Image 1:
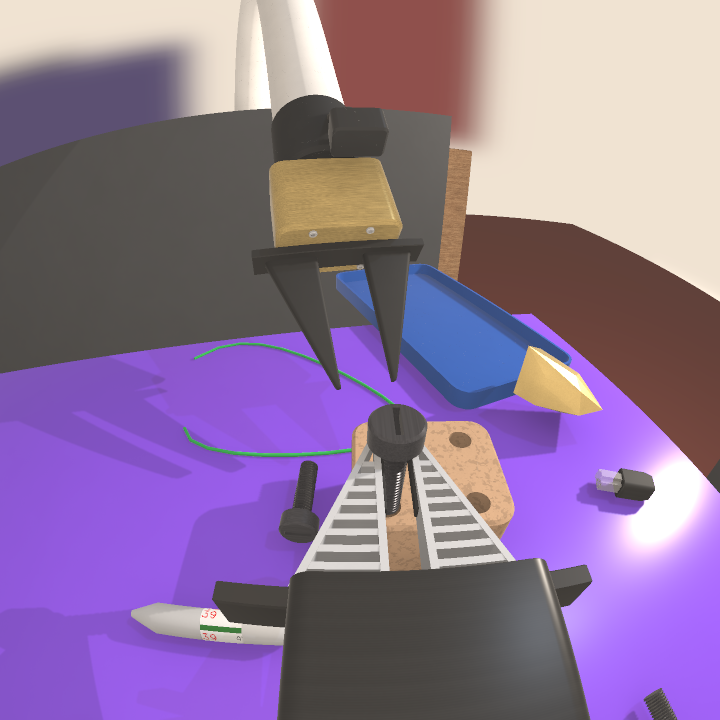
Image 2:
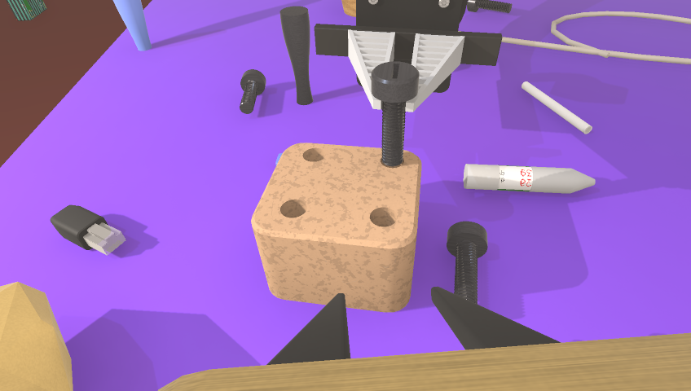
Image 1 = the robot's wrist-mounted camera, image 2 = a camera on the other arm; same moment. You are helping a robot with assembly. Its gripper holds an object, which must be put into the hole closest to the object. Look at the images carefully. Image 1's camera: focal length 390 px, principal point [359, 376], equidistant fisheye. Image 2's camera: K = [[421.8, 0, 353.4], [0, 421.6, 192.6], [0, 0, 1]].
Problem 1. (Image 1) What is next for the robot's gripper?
It's lined up and straight, so guide it straight in.
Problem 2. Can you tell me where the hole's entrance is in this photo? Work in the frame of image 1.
[387, 505]
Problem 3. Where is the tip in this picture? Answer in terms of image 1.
[387, 505]
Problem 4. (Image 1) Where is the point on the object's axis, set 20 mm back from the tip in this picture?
[391, 472]
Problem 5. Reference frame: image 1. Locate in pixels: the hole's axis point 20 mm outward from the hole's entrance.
[391, 472]
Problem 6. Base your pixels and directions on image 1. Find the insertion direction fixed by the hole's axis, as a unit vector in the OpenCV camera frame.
[-0.03, 0.82, 0.57]
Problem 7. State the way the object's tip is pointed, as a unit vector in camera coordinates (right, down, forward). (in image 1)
[-0.03, 0.82, 0.57]
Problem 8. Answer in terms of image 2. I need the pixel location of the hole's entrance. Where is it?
[392, 160]
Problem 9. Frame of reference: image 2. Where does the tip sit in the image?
[392, 160]
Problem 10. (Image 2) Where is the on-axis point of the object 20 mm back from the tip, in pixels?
[393, 123]
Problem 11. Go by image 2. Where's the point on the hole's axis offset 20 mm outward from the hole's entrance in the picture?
[393, 123]
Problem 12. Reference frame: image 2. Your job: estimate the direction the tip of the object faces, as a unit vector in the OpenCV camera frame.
[0.04, 0.74, 0.67]
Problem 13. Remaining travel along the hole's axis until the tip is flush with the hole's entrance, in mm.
0 mm
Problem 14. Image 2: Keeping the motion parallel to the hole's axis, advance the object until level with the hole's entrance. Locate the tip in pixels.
[392, 160]
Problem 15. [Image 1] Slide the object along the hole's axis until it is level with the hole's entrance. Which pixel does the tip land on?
[387, 505]
